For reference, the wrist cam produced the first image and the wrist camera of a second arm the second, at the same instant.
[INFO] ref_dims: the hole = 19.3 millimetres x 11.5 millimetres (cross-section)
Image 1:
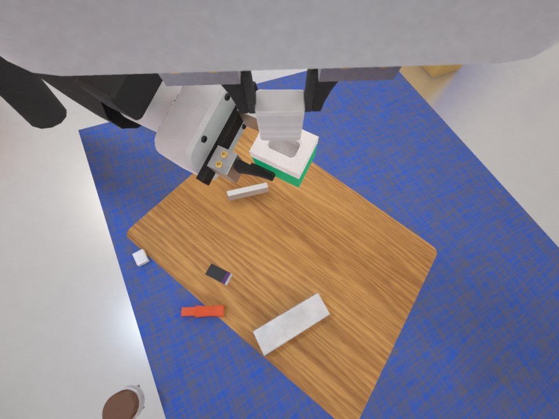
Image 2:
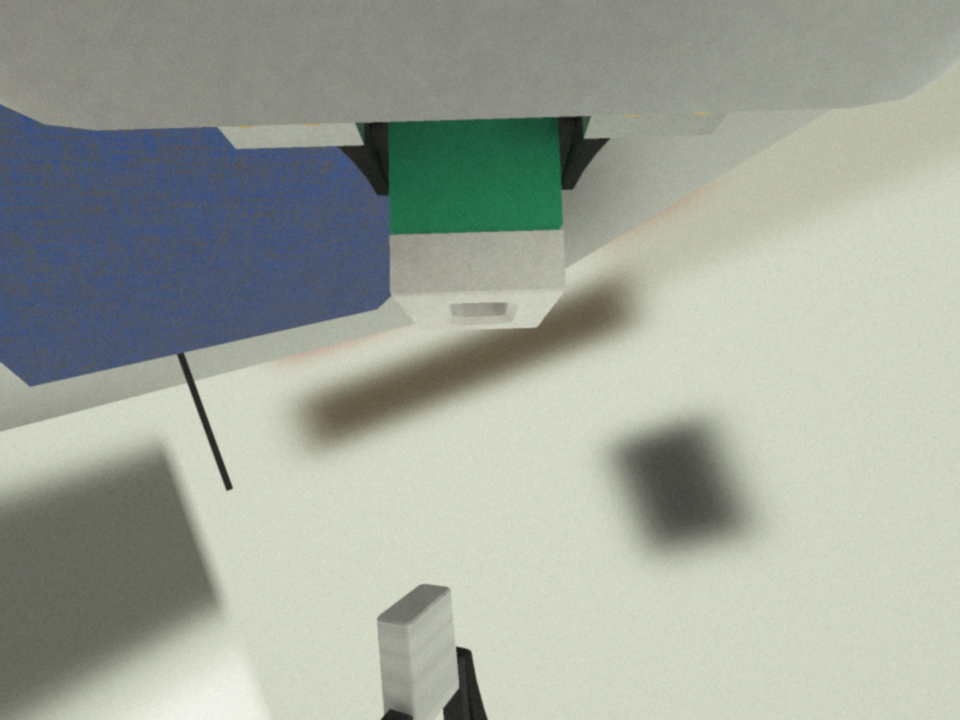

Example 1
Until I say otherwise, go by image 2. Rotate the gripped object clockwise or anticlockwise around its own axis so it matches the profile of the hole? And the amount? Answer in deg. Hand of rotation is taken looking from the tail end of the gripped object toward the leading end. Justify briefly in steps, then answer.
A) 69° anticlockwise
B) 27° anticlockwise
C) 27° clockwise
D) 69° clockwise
Across its leading end, its midline runs from (400,598) to (431,603)
Matched to the hole, that would run from (397,603) to (434,599)
So it's rolled about 27° anticlockwise
Answer: C
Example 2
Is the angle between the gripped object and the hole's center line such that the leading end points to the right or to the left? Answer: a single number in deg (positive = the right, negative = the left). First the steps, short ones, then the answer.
Leading end at (415,601)
20 mm back along its center line: (423,703)
If it were straight, that would be at (417,704)
The difference has a component of 6.6 px to the right
At about 5.0 px/mm, that's 6.6 / 5.0 = 1.3 mm
Its tail end leans asin(1.3 / 20) = 4° that way, so its leading end points to the left
Answer: -4
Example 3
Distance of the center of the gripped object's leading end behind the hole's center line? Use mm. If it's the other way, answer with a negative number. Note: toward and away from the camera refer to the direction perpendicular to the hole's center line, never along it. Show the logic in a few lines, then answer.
Image 2: leading end at (415,601), hole at (478,315)
Image 1: leading end at (280,131), hole at (283,144)
Let g be the gap along the axis, d the offset away from image 2's camera, and s the offset to the right in image 2
s ≈ -13.9 mm
In image 2 it looks 58.1 mm out along the axis: 0.98 g + 0.19 d + 0.02 s = 58.1
In image 1 it looks -0.6 mm across the axis (right is positive): 0.79 d + 0.62 s = -0.6
Solving: g = 57.6 mm, d = 10.1 mm
Answer: 10.1
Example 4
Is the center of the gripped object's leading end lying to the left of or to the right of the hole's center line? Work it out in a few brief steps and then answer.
Leading end at (415,601), hole at (478,315)
Gap along the axis ≈ 57.4 mm
Pushed straight in, it lands at (411,325)
Its miss has a component of 67.5 px to the left
Scale that way ≈ 4.84 px/mm
Offset = 67.5 / 4.84 = 13.9 mm
Answer: Left
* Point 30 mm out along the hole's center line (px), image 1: (280,122)
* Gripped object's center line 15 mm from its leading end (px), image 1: (280,110)
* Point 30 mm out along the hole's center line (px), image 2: (483,470)
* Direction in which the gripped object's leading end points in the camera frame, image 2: [-0.09, -0.99, 0.07]
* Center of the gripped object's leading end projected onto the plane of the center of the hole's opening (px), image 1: (286,170)
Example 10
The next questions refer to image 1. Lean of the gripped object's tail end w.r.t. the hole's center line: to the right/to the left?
Right
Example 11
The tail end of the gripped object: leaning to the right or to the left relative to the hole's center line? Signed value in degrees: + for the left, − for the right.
-3
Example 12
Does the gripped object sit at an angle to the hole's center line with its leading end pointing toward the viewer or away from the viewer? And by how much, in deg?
2° toward
